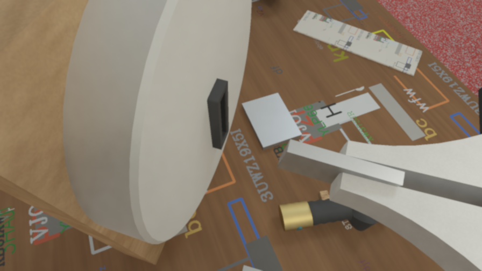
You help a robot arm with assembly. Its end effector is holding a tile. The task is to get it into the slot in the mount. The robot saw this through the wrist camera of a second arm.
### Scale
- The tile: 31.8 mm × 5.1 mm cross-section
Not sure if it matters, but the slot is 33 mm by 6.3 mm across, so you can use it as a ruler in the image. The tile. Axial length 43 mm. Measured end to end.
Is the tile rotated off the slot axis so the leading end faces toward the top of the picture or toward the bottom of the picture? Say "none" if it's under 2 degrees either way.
none
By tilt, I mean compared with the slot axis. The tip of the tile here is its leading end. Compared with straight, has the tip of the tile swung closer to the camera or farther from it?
closer
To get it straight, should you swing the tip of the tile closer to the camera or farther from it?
farther
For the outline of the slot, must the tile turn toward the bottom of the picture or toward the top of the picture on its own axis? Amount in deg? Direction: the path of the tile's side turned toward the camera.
14.2 degrees up
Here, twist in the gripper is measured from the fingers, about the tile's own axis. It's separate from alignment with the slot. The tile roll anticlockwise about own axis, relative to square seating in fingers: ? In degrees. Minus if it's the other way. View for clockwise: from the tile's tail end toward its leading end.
8.9
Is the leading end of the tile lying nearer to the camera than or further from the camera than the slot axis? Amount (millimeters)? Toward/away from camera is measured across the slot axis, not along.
Unclear from this view: somewhere between 6.0 mm nearer and 4.0 mm further. A closer look or another angle would help.
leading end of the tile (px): (282, 155)
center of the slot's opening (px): (224, 119)
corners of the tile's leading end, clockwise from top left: (290, 139), (286, 151), (276, 167), (279, 157)
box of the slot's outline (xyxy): [220, 90, 226, 142]
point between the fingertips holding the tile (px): (336, 170)
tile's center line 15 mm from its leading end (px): (316, 165)
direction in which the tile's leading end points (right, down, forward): [-0.95, -0.28, 0.10]
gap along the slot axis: 29.7 mm
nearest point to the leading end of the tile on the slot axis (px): (287, 136)
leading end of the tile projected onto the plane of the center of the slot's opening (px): (217, 136)
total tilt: 2.5 degrees
